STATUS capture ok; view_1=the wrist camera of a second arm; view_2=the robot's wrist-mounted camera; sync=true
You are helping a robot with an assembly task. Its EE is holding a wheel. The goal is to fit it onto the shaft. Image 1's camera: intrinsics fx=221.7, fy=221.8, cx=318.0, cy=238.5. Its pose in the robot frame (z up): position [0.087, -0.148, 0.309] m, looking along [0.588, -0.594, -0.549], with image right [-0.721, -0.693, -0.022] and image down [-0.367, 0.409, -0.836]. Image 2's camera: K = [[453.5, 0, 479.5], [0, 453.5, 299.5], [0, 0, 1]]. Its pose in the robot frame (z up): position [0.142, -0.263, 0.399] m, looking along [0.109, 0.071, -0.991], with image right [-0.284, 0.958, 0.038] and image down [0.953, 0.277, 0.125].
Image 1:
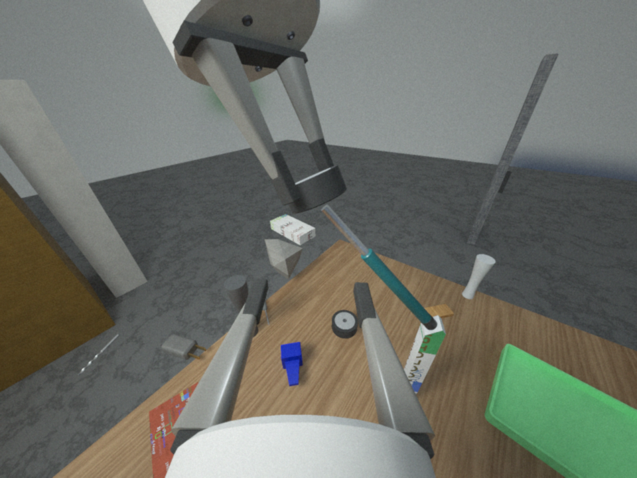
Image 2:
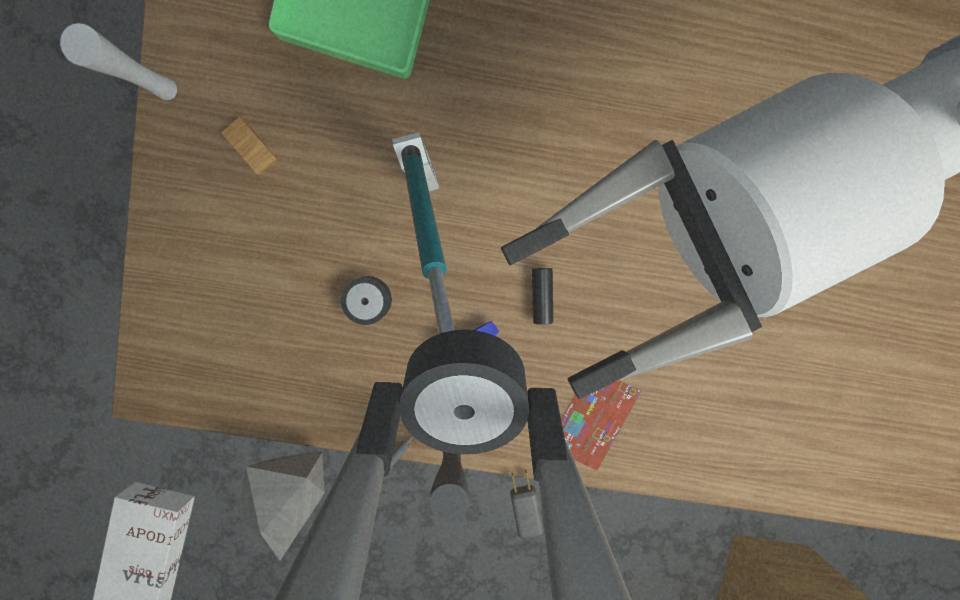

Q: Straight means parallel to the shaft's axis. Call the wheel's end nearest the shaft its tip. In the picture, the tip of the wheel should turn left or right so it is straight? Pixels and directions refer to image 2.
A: left
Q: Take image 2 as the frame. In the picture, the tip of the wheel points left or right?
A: right
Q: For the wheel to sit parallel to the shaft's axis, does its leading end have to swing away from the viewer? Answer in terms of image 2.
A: No
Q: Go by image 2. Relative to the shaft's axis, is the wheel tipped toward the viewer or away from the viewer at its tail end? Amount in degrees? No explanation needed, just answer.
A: 16 degrees toward
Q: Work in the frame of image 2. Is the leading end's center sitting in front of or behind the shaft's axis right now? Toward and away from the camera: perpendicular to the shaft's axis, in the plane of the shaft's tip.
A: In front
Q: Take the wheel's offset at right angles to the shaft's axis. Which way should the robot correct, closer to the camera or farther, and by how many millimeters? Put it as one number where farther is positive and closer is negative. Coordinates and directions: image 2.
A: +3 mm
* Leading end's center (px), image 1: [319, 200]
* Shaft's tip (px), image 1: [324, 207]
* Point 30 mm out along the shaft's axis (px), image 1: [294, 174]
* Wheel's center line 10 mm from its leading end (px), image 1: [313, 187]
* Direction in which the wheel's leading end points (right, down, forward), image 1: [0.39, 0.87, 0.29]
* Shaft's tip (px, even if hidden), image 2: [453, 365]
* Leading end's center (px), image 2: [465, 375]
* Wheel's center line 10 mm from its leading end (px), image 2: [464, 396]
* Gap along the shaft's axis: 7 mm
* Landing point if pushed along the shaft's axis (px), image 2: [462, 359]
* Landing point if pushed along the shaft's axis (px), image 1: [325, 207]
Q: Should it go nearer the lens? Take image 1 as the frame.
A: No
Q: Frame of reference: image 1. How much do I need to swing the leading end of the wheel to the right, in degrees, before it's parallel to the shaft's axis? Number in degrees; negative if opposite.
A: 19
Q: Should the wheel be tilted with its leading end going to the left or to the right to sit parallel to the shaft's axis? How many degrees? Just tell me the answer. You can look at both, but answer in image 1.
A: 19 degrees right
